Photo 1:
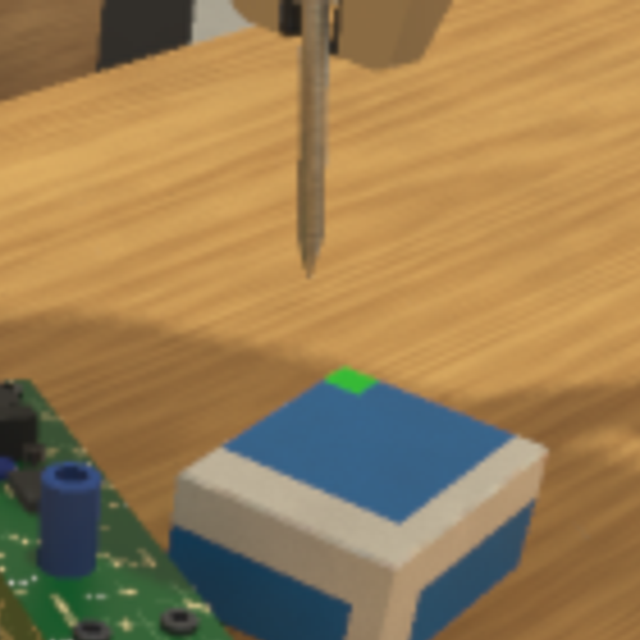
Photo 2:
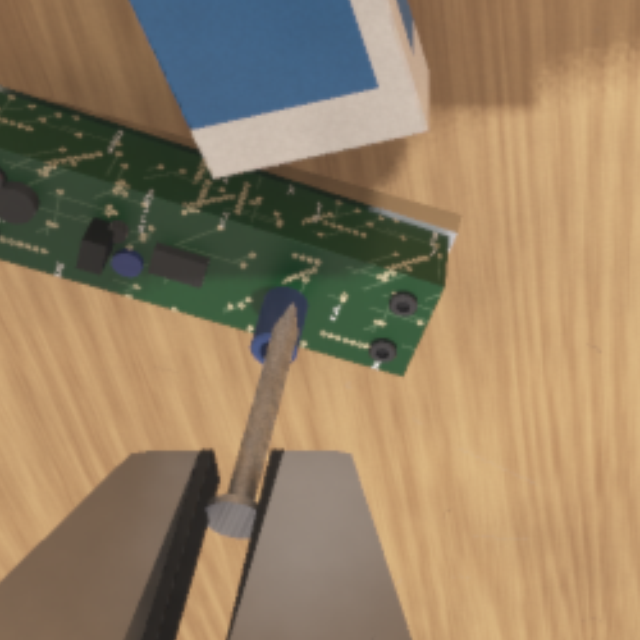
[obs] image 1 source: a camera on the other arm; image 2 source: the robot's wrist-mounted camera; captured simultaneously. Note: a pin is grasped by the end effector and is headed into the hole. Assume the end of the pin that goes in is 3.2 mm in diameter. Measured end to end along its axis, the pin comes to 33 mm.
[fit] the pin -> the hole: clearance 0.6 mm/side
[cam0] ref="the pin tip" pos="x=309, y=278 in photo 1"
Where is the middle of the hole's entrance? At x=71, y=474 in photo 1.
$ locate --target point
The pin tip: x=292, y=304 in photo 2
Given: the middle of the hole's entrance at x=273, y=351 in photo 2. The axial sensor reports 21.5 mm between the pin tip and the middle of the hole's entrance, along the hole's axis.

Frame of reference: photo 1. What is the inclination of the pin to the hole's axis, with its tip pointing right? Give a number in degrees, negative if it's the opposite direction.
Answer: +6
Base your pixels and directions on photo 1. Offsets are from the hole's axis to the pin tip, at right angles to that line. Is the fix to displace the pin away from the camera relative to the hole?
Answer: No
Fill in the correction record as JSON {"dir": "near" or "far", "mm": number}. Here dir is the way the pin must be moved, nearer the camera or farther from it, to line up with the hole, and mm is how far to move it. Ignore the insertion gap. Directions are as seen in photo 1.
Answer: {"dir": "near", "mm": 13}
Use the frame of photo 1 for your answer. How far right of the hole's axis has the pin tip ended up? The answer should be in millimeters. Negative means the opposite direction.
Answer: +27
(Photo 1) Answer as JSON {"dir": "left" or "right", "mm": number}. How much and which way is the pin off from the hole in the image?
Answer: {"dir": "right", "mm": 27}
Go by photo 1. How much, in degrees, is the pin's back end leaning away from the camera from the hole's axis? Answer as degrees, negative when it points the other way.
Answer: -3
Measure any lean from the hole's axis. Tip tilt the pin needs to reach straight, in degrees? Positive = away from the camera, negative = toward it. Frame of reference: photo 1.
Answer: -3°
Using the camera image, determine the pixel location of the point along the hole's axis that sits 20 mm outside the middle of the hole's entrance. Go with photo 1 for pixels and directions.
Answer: x=81, y=314
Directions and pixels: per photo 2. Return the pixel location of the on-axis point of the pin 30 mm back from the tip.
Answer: x=240, y=498
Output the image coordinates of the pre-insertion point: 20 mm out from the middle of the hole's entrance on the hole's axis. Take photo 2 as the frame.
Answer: x=248, y=443
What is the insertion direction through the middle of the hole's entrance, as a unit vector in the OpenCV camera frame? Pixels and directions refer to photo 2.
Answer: [0.02, -0.60, 0.80]
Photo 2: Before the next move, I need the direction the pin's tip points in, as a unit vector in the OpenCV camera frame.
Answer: [0.06, -0.68, 0.73]
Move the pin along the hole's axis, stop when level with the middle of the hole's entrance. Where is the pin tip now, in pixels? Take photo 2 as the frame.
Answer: x=317, y=210
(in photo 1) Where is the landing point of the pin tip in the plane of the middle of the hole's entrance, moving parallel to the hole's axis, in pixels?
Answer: x=287, y=447
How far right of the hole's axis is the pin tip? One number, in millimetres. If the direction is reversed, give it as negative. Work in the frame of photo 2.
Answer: +1
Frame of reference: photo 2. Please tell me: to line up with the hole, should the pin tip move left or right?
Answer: left
